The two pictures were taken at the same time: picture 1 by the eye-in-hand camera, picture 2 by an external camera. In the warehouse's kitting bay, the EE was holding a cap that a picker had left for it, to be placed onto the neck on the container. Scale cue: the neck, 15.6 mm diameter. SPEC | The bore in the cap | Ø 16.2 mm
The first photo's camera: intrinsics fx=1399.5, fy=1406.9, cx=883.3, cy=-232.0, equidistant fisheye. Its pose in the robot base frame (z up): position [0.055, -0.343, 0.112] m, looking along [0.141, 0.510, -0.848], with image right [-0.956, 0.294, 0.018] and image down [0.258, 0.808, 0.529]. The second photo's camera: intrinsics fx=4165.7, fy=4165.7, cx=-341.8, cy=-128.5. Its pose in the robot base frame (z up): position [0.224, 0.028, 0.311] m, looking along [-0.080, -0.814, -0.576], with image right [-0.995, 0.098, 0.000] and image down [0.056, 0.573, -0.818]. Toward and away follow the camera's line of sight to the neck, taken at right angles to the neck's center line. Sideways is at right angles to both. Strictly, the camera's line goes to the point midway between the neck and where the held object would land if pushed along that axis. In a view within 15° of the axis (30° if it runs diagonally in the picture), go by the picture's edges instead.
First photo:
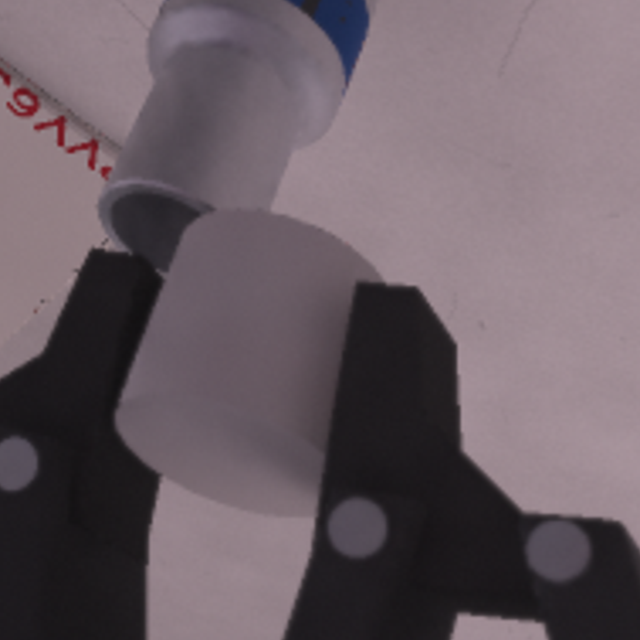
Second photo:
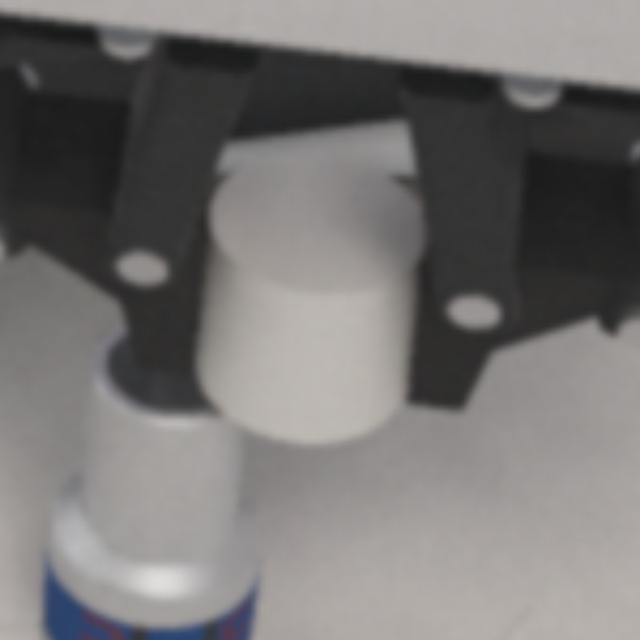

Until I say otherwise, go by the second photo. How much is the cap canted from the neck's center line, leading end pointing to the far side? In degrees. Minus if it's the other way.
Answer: +1
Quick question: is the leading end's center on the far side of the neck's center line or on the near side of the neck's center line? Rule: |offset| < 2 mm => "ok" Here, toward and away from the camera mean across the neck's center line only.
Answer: ok
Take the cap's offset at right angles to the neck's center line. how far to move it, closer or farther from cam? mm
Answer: farther, 1.1 mm
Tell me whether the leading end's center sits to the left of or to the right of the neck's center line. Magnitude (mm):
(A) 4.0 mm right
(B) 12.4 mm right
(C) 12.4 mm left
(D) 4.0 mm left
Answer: B
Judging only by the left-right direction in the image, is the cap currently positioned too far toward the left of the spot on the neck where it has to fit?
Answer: No
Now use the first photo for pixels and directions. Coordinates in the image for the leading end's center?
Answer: (286, 278)
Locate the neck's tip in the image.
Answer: (171, 238)
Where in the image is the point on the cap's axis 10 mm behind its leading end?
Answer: (257, 369)
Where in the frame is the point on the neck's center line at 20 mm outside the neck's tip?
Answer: (101, 415)
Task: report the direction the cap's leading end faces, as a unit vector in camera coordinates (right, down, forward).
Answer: [-0.02, -0.55, 0.84]
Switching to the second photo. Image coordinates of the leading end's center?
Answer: (300, 372)
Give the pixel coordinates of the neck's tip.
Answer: (171, 368)
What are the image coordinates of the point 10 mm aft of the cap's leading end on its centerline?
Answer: (309, 294)
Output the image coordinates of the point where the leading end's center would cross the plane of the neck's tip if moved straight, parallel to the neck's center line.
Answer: (298, 391)
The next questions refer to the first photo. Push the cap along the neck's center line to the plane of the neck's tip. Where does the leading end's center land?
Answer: (293, 256)
